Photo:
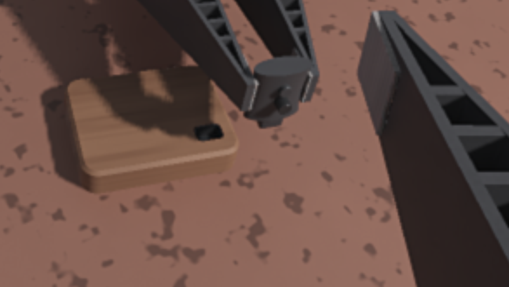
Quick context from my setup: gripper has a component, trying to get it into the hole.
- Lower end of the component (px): [268, 121]
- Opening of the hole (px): [208, 132]
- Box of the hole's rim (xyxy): [193, 123, 224, 141]
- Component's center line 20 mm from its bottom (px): [278, 85]
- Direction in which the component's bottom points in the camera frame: [-0.09, 0.75, 0.65]
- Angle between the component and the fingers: 89°
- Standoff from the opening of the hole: 23 mm
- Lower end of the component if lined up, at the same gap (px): [216, 94]
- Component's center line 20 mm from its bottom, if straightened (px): [278, 85]
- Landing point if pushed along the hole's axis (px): [256, 159]

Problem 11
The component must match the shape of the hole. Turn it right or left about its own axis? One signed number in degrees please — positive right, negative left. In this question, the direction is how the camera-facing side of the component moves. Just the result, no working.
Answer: 0

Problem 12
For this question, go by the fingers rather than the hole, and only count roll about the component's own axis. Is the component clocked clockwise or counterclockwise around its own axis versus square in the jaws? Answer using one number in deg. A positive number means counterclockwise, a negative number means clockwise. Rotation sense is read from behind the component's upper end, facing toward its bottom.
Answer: 0

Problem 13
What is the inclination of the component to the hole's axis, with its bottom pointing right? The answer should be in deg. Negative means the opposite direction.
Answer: 1

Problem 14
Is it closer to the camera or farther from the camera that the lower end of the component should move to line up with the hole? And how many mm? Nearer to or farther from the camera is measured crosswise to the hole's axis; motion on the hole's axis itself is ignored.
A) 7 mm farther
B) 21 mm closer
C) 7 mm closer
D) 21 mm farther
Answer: A

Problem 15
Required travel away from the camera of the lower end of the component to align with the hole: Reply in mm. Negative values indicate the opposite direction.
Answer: 7
